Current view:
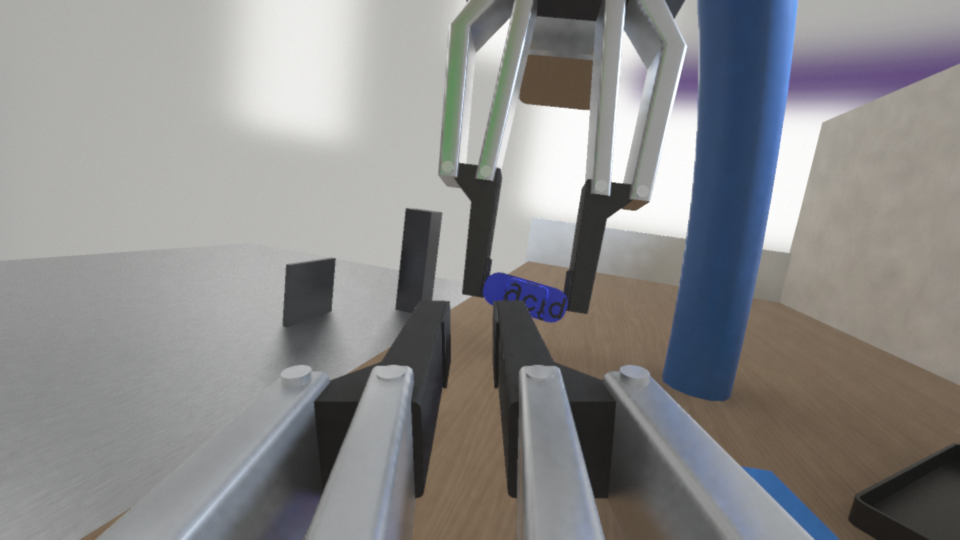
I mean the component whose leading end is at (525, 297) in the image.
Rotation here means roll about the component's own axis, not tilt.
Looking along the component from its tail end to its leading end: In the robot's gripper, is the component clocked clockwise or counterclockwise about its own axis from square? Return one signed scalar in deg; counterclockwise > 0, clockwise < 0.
7.8
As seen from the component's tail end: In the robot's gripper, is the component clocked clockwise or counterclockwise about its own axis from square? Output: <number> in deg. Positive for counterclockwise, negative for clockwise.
7.8
